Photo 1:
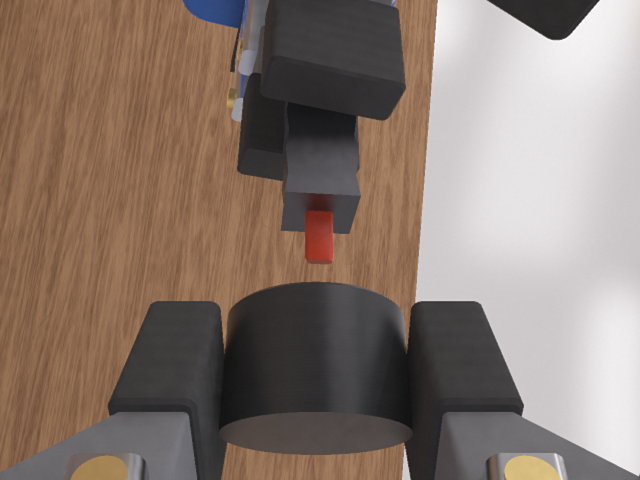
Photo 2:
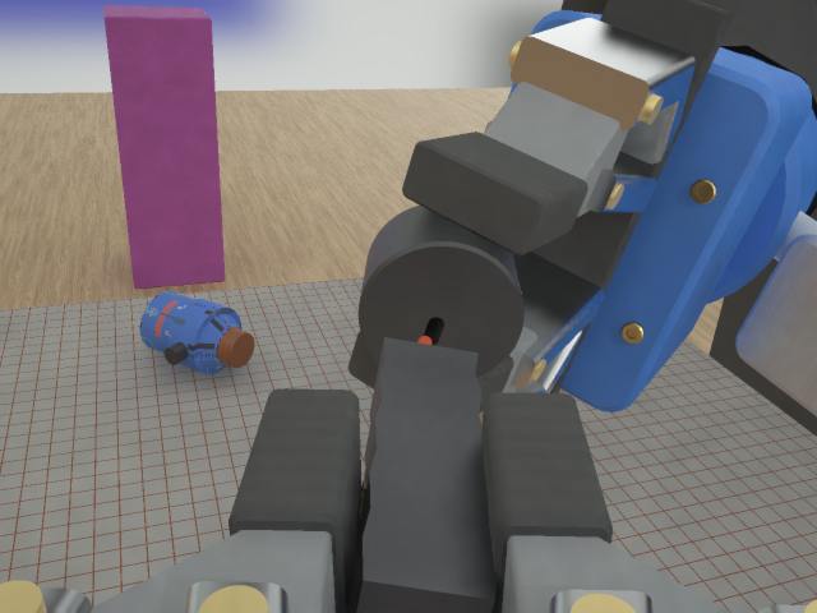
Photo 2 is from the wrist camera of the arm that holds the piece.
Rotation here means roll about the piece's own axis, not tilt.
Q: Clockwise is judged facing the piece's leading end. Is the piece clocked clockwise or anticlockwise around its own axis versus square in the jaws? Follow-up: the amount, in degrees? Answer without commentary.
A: anticlockwise, 10 degrees

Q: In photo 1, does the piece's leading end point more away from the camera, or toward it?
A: toward

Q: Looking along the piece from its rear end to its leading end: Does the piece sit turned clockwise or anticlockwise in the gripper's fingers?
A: clockwise

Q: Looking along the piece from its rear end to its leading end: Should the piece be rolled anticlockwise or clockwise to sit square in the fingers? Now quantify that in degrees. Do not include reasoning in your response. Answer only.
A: anticlockwise, 10 degrees

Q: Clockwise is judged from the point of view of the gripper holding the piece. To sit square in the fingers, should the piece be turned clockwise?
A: no
